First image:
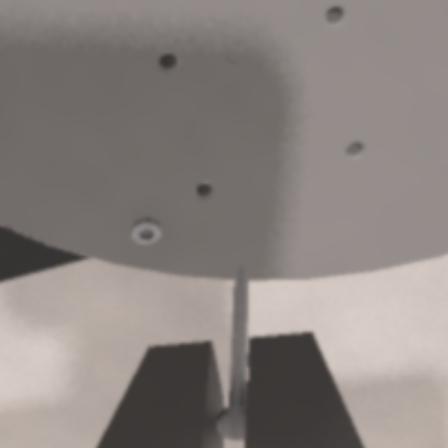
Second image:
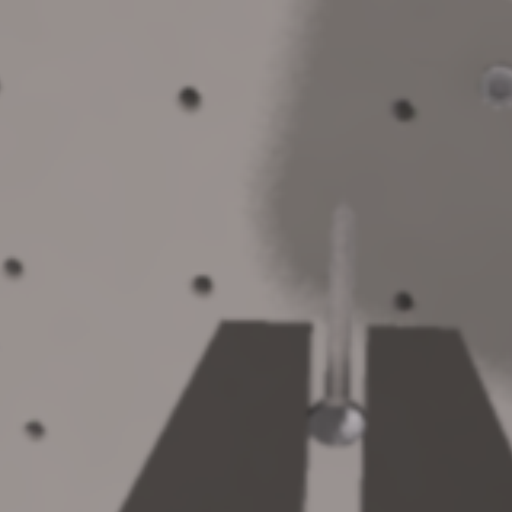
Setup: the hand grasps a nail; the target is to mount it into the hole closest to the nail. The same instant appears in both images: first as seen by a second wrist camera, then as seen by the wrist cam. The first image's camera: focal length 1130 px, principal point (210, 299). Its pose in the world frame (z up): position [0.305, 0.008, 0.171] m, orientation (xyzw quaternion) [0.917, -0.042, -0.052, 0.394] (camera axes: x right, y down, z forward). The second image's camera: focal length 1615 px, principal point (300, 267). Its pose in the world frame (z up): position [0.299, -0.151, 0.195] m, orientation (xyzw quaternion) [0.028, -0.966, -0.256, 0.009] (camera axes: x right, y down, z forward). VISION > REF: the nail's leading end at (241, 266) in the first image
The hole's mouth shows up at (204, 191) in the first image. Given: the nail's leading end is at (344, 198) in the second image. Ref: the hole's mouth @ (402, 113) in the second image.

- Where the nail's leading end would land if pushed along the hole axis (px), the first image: (219, 183)
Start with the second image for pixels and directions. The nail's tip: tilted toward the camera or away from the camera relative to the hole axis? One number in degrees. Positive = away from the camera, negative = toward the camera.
-4
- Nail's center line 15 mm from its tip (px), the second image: (340, 311)
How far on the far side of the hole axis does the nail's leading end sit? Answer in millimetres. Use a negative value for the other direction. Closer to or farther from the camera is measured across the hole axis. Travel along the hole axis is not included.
1
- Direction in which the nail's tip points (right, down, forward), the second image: [0.04, -0.62, 0.79]
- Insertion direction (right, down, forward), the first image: [-0.16, -0.68, 0.71]
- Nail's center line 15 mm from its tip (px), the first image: (239, 345)
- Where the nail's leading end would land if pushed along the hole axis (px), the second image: (379, 118)
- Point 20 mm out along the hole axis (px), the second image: (361, 211)
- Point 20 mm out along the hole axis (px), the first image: (230, 293)
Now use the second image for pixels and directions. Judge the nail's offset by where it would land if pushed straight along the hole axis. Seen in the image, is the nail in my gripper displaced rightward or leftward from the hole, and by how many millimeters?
Leftward, 2 mm
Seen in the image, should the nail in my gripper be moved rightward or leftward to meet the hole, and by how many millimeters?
Rightward, 2 mm
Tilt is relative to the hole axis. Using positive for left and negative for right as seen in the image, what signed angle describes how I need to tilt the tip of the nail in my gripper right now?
-12°
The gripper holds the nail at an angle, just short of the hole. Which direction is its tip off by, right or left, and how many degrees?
Left, 12 degrees
